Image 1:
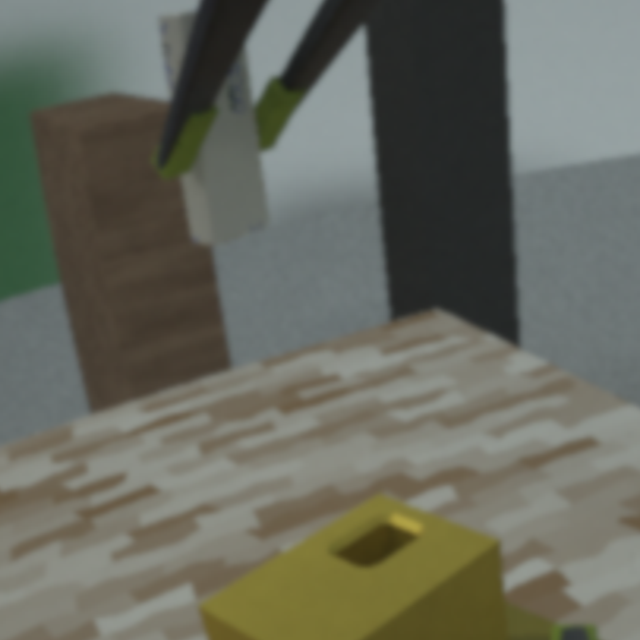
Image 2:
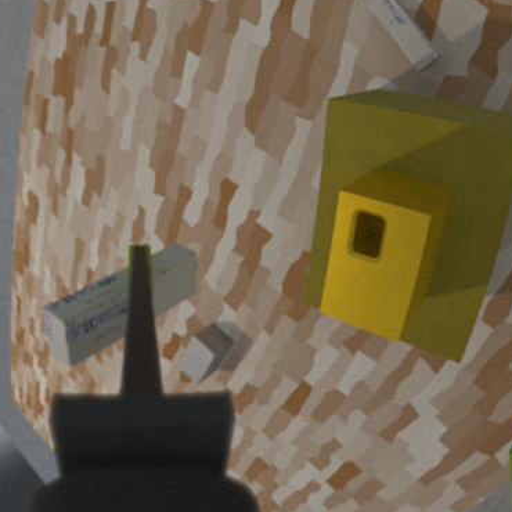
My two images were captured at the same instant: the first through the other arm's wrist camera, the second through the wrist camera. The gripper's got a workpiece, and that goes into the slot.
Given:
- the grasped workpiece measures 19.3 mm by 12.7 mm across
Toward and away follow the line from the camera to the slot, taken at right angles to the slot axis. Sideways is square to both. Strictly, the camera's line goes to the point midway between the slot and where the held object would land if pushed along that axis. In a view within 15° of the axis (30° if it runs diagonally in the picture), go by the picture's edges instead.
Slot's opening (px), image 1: [376, 539]
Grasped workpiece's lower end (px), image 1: [231, 233]
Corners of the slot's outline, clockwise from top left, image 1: [330, 548], [384, 514], [422, 529], [367, 565]
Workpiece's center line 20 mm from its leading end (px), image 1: [220, 162]
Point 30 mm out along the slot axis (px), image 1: [362, 441]
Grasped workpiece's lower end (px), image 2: [185, 268]
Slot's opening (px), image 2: [366, 236]
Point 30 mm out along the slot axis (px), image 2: [342, 258]
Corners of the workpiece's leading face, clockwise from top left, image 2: [173, 241], [198, 252], [196, 295], [173, 283]
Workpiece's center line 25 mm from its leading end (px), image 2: [139, 294]
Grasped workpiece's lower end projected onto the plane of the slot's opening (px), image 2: [288, 212]
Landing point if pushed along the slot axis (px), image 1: [276, 495]

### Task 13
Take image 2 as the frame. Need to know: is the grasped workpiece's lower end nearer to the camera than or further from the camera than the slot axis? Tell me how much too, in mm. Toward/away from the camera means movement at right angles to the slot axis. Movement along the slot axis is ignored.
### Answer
29.9 mm further

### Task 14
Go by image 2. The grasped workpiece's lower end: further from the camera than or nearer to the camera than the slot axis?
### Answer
Further

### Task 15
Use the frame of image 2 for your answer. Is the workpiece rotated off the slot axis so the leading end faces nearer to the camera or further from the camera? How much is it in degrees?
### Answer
1° nearer
